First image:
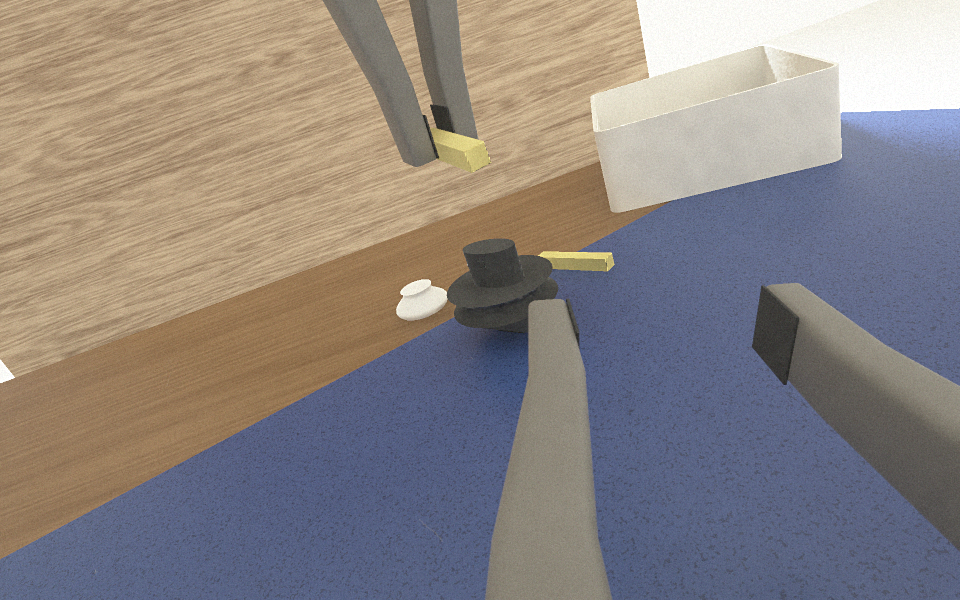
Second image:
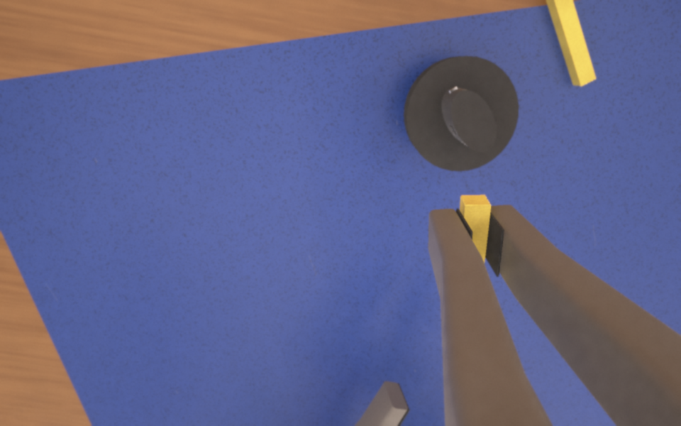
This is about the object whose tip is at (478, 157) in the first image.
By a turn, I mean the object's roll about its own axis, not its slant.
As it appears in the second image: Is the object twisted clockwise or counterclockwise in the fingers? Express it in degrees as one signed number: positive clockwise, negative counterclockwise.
+5
